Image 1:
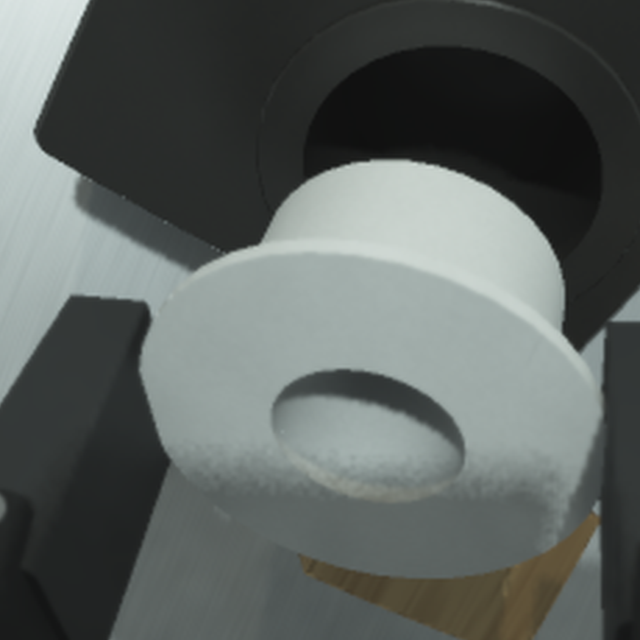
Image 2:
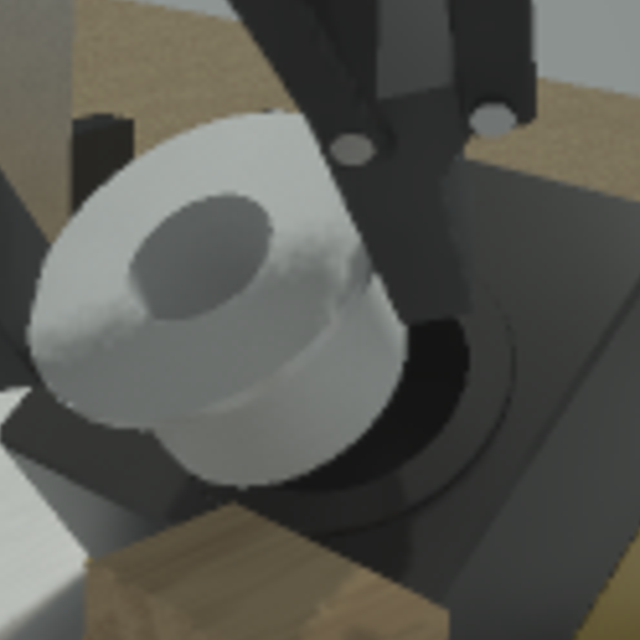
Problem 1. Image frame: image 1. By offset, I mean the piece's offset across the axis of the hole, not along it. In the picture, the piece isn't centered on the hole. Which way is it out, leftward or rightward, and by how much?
Leftward, 2.8 mm
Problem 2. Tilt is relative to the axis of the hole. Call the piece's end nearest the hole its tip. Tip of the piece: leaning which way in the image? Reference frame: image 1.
Right
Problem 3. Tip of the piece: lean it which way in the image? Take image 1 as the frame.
Left
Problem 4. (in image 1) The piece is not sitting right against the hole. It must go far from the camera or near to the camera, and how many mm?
Near to the camera, by 7.7 mm.
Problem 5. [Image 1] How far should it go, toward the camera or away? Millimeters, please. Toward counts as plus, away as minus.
+7.7 mm
